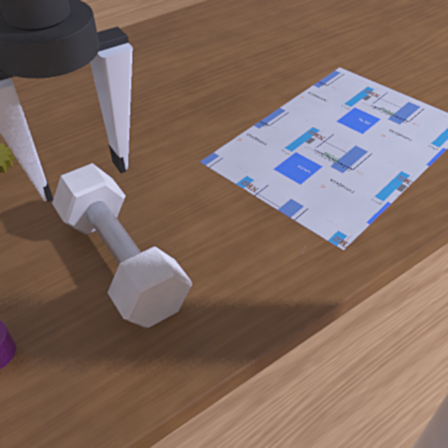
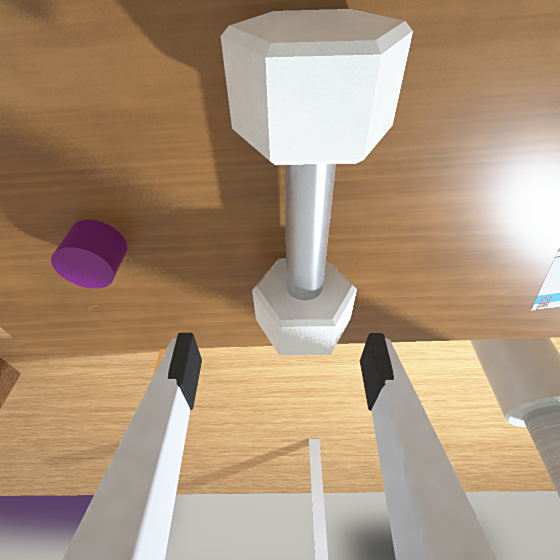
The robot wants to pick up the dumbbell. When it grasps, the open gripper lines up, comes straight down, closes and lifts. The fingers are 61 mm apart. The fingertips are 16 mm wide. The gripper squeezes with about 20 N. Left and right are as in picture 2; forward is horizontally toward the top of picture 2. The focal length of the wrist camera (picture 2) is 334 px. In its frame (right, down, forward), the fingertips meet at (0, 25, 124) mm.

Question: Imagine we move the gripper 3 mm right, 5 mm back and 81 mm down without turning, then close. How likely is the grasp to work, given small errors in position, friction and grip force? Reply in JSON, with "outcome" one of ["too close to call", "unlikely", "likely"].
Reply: {"outcome": "too close to call"}
